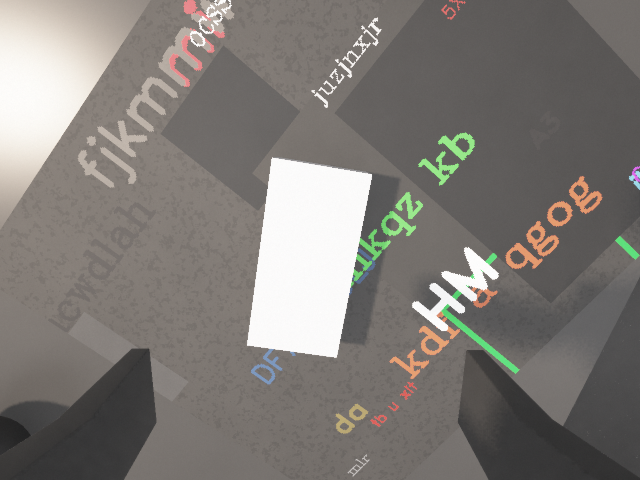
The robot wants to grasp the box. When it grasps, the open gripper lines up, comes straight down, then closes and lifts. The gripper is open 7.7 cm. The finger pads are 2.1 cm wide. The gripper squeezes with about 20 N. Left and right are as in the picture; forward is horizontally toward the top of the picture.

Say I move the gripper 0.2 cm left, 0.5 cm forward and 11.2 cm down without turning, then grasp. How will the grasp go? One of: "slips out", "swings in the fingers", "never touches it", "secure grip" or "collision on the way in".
secure grip
